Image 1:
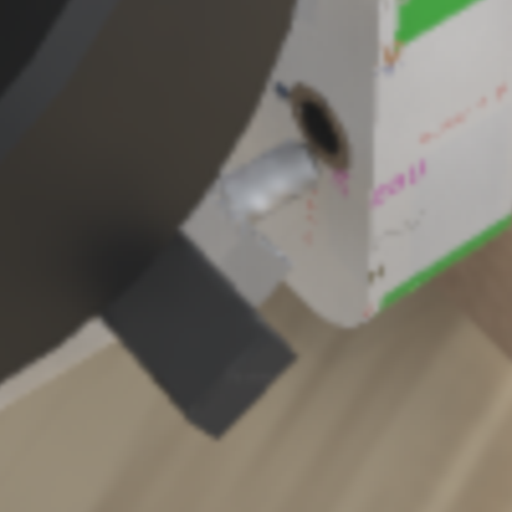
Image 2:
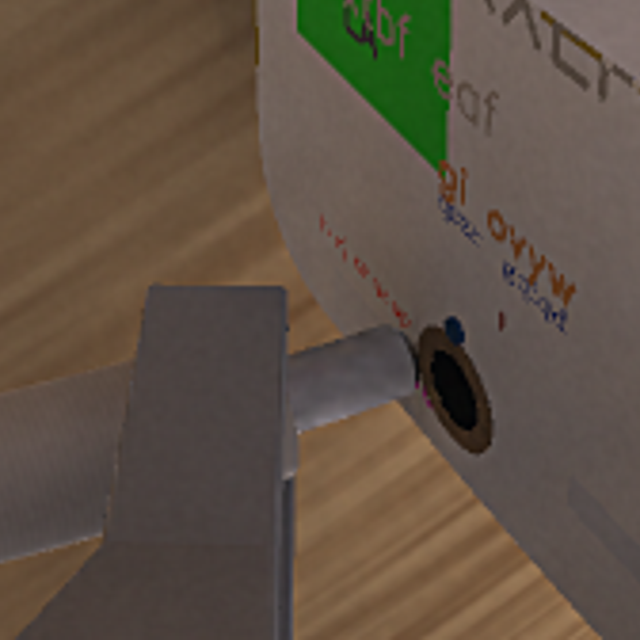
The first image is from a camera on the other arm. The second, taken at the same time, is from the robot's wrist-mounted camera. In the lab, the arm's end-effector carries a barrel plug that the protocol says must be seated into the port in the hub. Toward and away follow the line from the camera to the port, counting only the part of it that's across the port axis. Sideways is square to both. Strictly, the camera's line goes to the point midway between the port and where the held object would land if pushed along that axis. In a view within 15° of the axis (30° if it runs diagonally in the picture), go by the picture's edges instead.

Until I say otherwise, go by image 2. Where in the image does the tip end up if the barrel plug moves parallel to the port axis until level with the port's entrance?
[422, 350]
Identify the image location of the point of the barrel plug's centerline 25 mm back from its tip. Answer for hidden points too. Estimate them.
[69, 459]
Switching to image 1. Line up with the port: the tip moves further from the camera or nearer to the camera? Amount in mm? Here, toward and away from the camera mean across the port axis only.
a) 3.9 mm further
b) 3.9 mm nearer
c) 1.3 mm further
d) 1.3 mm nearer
b
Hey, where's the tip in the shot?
[307, 159]
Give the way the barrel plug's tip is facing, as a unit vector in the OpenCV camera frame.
[0.83, -0.42, 0.38]
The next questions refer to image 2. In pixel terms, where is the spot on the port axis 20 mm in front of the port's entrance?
[188, 490]
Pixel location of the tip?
[406, 356]
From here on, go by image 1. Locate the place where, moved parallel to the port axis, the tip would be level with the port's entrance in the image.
[317, 153]
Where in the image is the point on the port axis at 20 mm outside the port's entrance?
[156, 226]
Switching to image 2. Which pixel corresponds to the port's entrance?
[454, 390]
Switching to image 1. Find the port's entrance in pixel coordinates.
[320, 127]
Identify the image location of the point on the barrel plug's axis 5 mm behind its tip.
[267, 183]
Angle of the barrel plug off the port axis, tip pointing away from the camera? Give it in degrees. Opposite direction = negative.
-2
